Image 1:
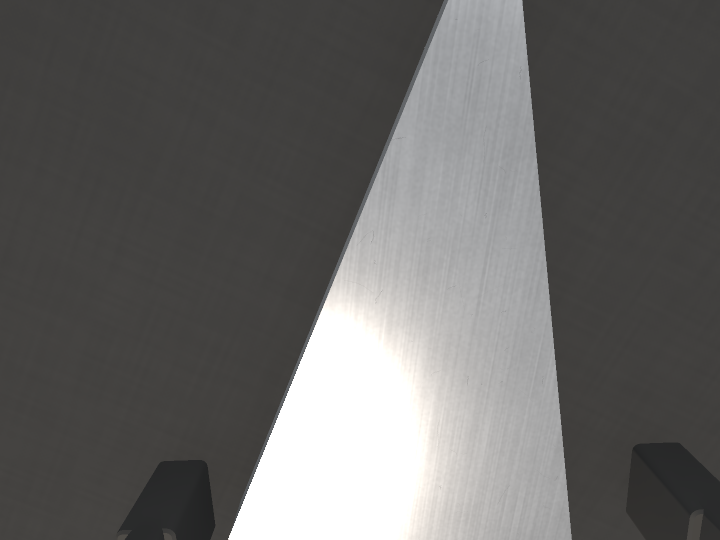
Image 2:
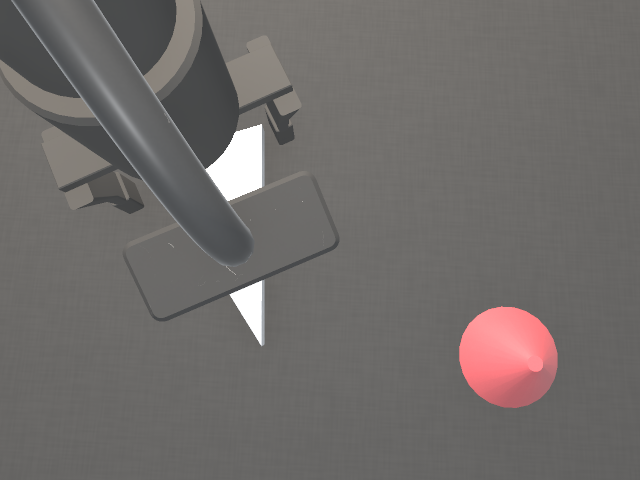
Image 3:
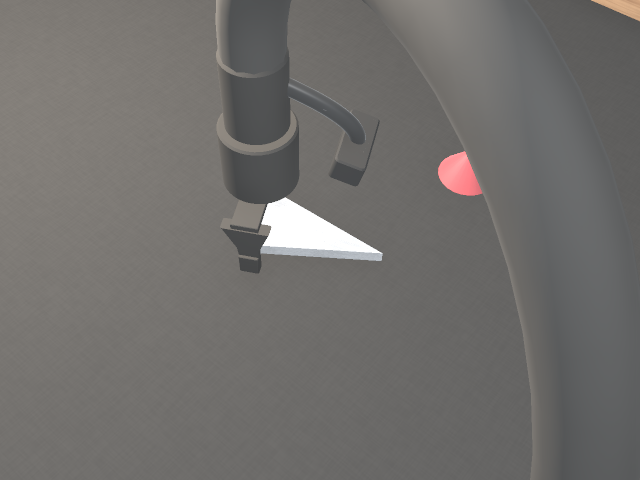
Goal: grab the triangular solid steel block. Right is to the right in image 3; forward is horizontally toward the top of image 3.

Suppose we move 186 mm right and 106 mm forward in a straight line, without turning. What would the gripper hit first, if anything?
The triangular solid steel block
